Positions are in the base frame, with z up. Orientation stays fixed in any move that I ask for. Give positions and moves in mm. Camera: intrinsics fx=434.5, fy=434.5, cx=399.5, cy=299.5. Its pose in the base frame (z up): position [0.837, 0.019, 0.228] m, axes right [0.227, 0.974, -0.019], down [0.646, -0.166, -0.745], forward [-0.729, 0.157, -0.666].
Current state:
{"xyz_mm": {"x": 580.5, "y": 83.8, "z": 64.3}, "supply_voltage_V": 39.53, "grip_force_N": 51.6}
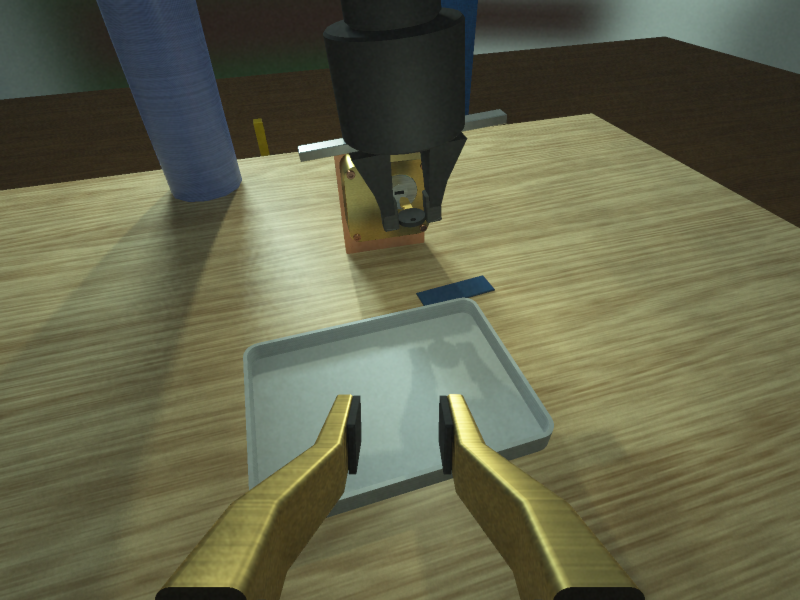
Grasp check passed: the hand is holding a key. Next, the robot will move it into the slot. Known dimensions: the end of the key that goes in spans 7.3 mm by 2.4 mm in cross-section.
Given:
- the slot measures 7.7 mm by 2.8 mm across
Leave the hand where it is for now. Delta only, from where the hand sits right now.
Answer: {"x": 0.0, "y": 0.0, "z": 0.0}
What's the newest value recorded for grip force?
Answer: 51.6 N
